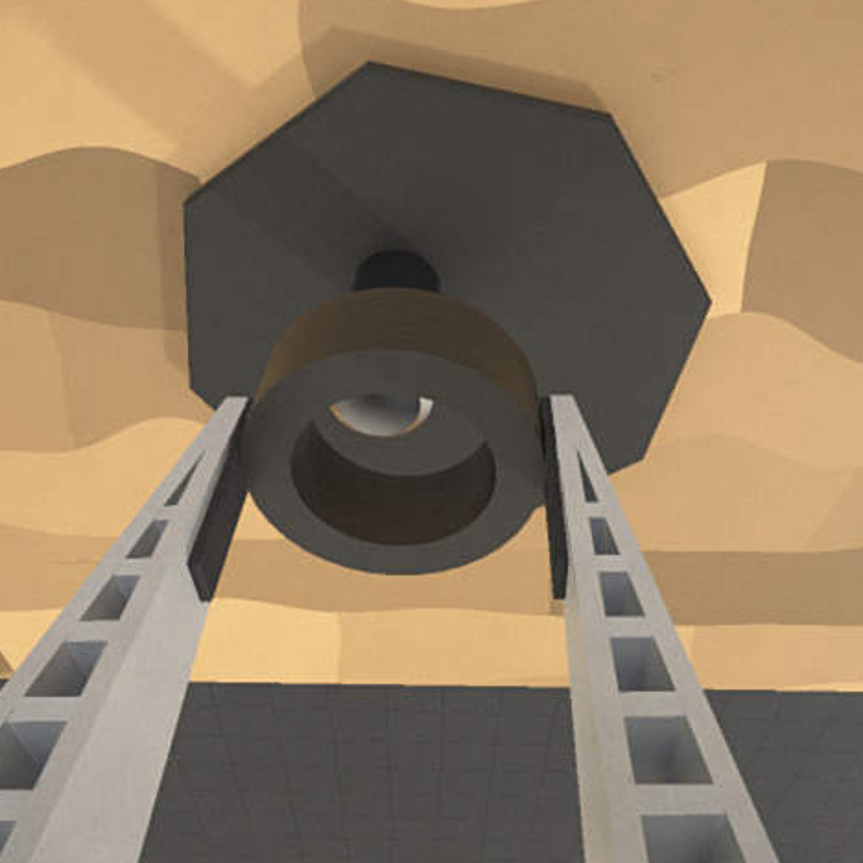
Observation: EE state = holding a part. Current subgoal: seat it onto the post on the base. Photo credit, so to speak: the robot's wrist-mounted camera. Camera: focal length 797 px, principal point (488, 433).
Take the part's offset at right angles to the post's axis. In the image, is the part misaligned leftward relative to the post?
No
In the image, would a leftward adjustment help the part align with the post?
Yes
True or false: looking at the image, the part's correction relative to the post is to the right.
False
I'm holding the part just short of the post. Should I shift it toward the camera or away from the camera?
I should shift it away from the camera.
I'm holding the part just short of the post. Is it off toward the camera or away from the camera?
It's off toward the camera.
